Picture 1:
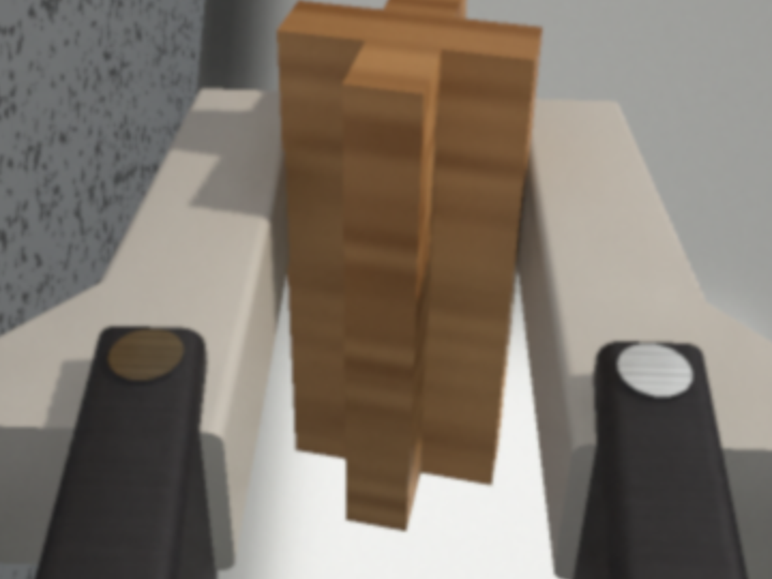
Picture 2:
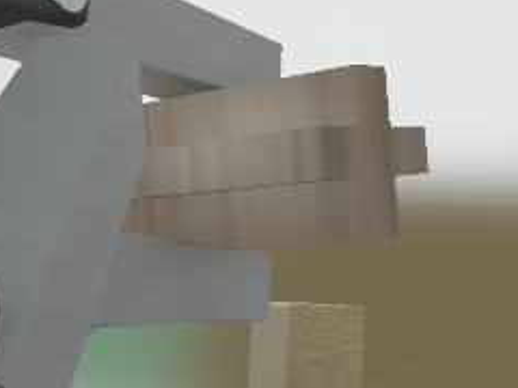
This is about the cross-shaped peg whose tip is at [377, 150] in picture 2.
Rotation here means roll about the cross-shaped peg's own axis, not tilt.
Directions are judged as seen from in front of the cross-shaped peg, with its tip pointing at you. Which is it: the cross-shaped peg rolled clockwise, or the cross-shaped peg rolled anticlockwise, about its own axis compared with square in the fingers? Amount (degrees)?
11° anticlockwise

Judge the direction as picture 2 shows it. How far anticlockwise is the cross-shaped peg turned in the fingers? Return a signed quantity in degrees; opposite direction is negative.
+11

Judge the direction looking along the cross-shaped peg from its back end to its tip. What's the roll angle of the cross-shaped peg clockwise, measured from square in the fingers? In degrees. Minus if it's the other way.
+11
